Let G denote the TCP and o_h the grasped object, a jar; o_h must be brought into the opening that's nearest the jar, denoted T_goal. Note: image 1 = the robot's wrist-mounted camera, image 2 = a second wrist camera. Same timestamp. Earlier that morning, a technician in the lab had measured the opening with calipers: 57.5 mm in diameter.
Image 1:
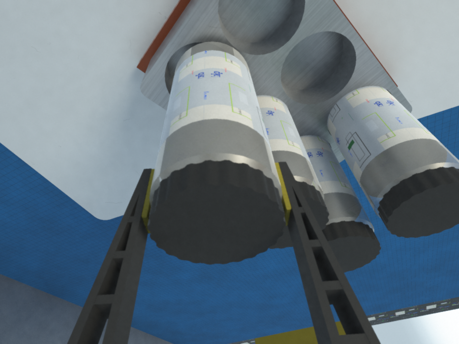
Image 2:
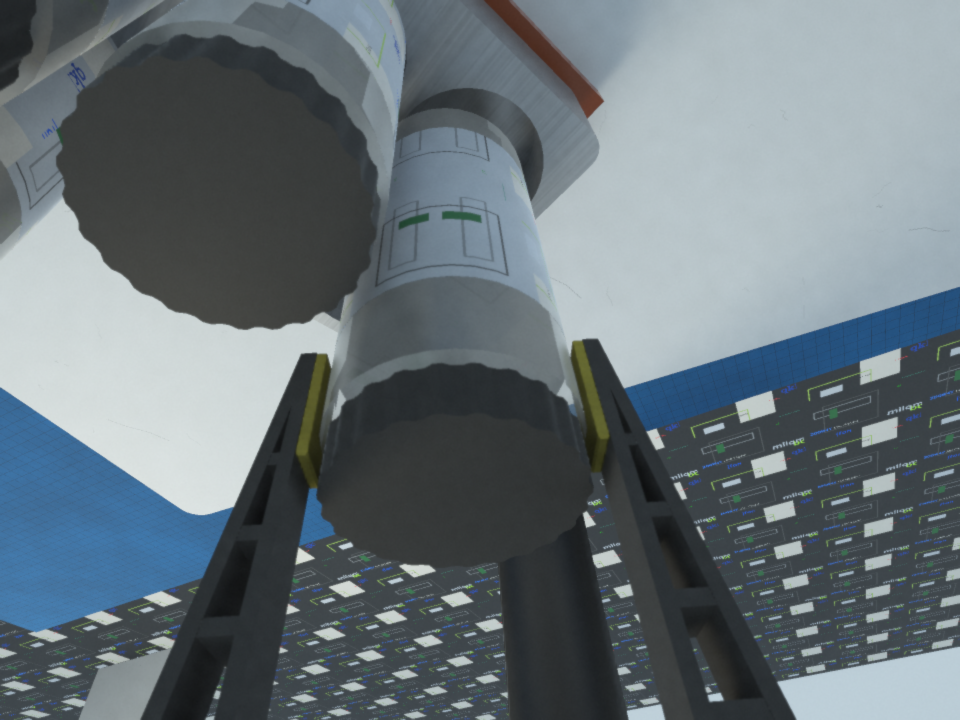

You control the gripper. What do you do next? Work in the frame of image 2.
Move the jar 8.1 mm right and 2.9 mm closer to the camera. Then slide it straight in.
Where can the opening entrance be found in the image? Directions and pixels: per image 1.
(202, 81)
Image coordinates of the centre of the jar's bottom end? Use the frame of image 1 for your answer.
(212, 80)
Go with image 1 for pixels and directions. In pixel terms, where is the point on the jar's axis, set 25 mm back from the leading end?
(213, 96)
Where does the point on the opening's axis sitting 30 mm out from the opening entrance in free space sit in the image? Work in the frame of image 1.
(201, 100)
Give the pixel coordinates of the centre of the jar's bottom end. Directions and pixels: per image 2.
(445, 184)
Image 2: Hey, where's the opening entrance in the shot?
(466, 169)
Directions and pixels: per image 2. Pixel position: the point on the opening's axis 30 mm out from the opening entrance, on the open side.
(470, 208)
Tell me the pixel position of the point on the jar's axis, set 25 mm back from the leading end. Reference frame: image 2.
(447, 219)
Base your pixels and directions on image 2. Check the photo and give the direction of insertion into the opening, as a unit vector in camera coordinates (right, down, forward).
[-0.05, -0.68, 0.73]
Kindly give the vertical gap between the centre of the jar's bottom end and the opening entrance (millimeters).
5.7
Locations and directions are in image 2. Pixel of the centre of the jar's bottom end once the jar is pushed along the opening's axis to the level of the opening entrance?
(445, 177)
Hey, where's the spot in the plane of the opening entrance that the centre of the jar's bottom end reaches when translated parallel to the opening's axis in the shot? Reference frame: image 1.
(212, 76)
